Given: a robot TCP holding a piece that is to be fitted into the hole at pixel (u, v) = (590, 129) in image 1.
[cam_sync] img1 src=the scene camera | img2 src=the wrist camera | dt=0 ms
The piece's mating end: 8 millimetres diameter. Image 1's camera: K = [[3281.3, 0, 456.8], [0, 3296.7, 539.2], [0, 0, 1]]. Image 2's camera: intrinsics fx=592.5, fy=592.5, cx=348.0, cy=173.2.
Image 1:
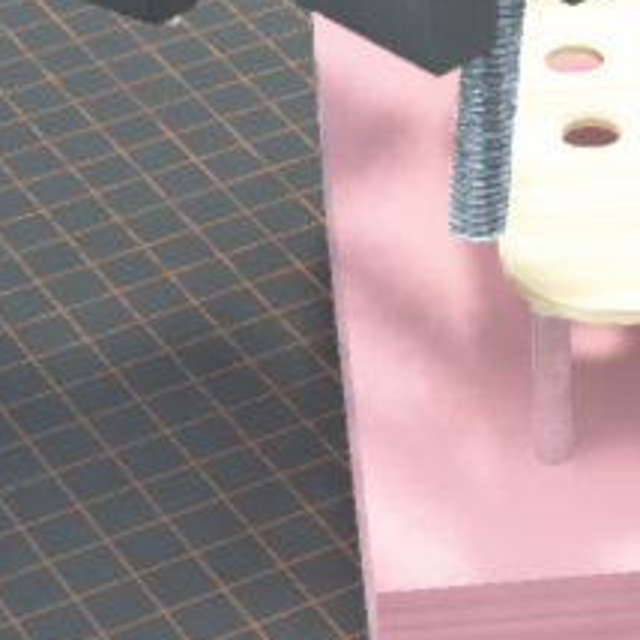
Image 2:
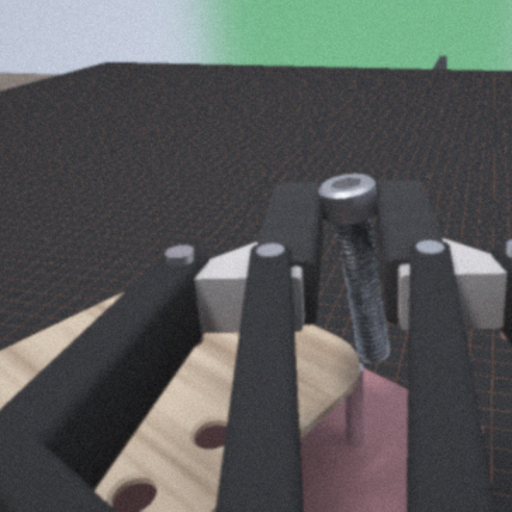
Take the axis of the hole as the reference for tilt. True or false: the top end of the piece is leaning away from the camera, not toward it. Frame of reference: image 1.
True
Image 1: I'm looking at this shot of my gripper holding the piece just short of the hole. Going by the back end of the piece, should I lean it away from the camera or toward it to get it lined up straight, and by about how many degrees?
Toward the camera, 5°
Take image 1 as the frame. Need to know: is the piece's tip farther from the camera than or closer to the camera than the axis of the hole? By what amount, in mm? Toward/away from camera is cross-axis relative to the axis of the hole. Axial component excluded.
36 mm closer
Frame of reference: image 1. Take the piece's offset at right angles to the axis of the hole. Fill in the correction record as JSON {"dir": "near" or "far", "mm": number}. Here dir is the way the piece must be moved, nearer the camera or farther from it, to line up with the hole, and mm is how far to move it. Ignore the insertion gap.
{"dir": "far", "mm": 36}
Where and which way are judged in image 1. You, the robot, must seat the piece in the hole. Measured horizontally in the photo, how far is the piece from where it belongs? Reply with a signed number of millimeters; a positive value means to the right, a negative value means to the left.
-15 mm
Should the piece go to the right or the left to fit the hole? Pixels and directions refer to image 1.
It should go to the right.
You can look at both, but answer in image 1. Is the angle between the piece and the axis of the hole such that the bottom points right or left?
Left
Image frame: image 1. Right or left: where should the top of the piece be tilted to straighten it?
left
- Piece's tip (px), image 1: (476, 228)
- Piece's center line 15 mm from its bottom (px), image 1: (485, 122)
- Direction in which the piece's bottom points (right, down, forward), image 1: [-0.07, 0.83, 0.55]
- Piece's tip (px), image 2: (374, 353)
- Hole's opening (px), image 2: (213, 431)
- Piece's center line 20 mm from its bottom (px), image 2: (362, 281)
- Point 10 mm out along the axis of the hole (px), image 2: (209, 395)
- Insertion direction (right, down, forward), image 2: [0.02, 0.94, 0.34]
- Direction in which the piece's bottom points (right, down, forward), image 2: [0.15, 0.93, 0.33]
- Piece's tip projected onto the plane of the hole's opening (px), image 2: (374, 381)
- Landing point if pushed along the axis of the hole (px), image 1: (478, 282)
